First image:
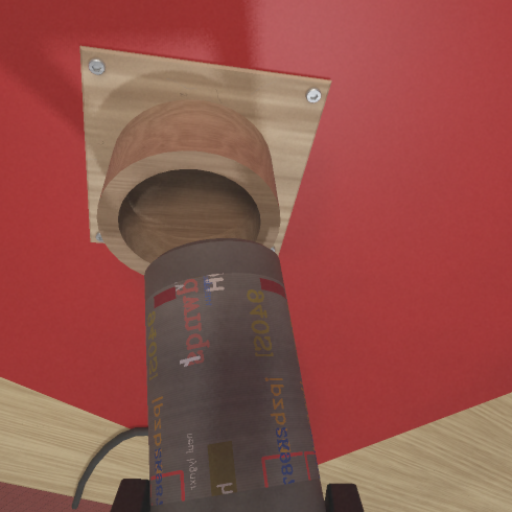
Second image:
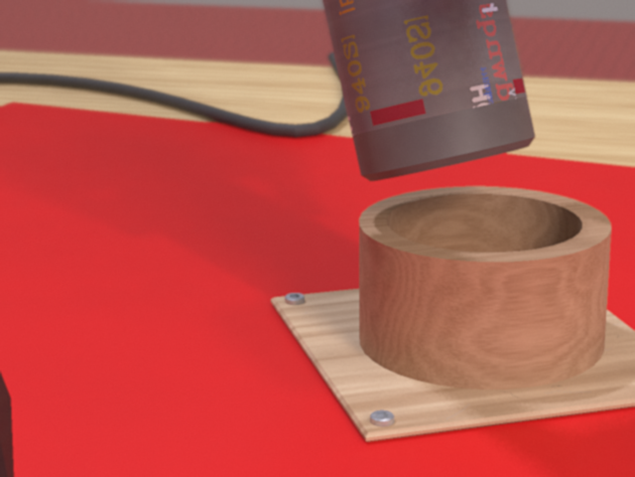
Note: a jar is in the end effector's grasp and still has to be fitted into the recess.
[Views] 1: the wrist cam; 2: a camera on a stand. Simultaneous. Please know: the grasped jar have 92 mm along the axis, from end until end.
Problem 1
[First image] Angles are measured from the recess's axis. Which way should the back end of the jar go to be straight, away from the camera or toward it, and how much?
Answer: Toward the camera, 18 degrees.

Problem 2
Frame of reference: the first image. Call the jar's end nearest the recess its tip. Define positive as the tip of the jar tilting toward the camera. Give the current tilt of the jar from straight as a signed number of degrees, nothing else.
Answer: 18

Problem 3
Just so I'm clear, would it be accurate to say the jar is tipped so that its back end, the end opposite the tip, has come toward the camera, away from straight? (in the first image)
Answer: No

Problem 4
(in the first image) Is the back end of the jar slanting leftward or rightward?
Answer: It slants rightward.

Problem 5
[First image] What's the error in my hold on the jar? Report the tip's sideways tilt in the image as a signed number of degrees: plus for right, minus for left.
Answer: -6°

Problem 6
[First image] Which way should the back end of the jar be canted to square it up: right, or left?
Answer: It should be canted left.

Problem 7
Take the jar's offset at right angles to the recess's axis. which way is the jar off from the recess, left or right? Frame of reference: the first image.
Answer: right

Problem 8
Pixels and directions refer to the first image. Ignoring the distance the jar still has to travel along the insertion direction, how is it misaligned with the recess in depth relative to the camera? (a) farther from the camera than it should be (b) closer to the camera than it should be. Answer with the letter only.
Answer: a
